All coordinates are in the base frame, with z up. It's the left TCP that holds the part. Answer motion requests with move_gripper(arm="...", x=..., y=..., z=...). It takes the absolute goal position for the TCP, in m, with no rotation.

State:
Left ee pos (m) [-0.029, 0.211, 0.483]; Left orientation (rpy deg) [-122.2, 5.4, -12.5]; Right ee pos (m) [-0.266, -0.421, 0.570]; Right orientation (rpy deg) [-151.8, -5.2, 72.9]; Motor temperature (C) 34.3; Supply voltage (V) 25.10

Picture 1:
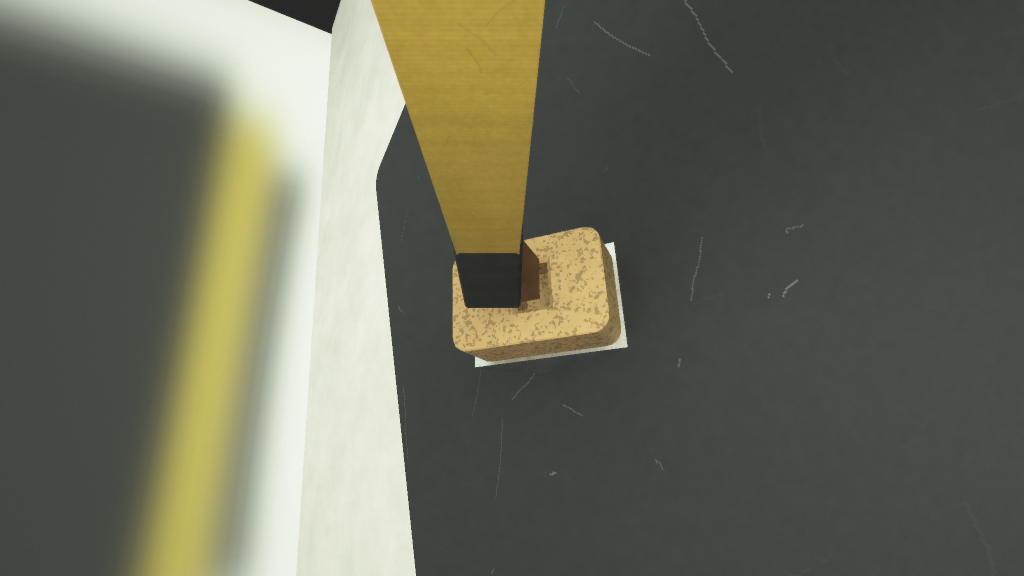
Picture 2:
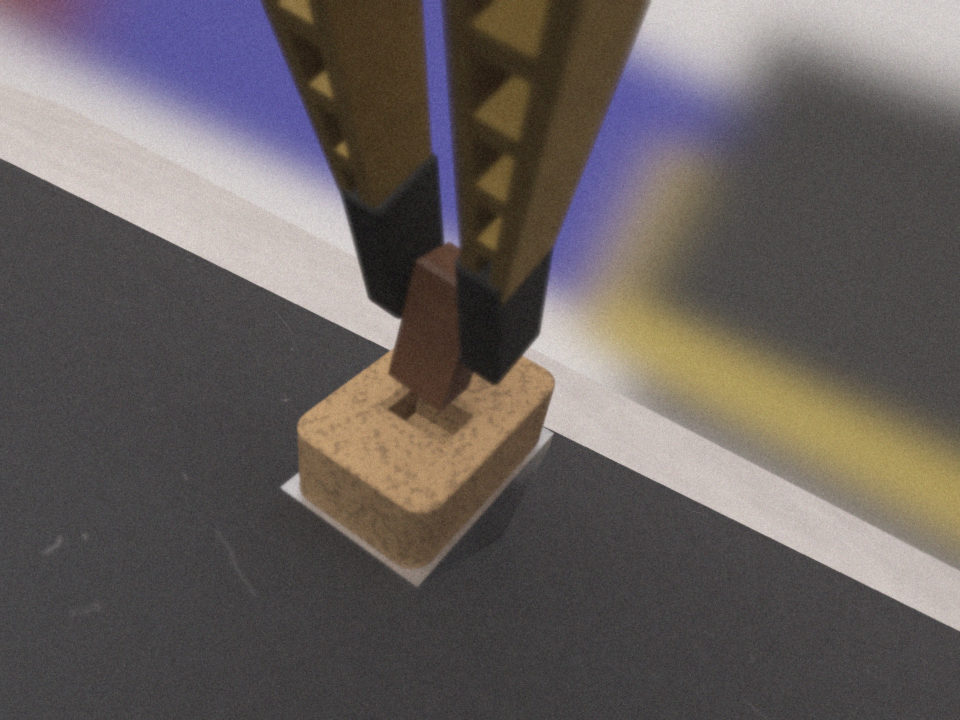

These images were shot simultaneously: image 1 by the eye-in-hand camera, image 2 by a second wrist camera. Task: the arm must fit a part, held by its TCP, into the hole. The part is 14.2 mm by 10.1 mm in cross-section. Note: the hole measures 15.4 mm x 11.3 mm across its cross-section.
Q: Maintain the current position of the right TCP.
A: move_gripper(arm="right", x=-0.266, y=-0.421, z=0.570)
